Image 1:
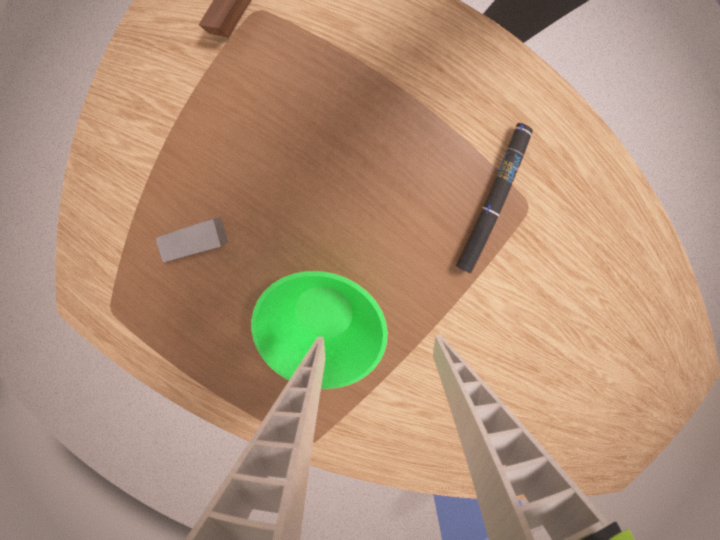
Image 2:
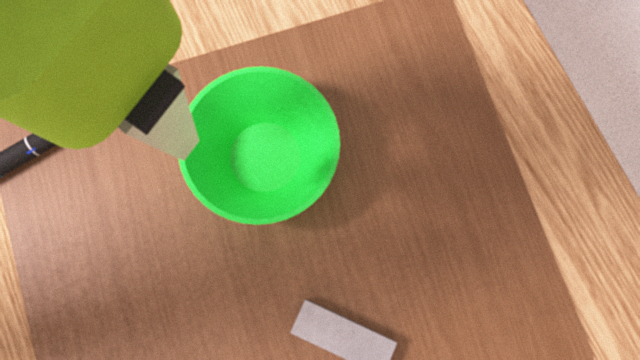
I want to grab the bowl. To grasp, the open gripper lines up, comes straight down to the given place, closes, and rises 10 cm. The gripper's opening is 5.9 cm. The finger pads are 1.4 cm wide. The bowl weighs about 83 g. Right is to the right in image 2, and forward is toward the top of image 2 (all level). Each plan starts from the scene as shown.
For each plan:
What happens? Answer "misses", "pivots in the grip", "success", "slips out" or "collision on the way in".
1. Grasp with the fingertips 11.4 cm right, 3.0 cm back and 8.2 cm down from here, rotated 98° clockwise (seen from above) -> misses
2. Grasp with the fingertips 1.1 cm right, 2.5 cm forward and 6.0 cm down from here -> misses
